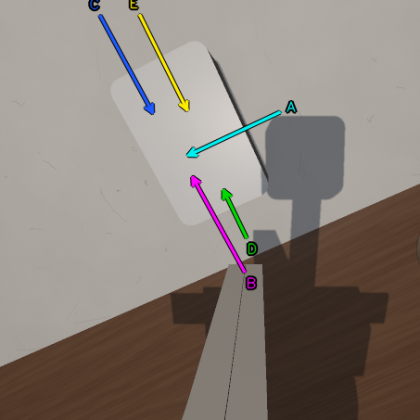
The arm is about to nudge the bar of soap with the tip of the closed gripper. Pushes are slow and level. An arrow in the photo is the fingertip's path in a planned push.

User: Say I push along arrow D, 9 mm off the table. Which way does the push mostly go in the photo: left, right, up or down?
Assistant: up

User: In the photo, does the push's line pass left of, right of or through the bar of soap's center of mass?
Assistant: Through it

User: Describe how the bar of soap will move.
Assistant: It slides along with almost no turn.
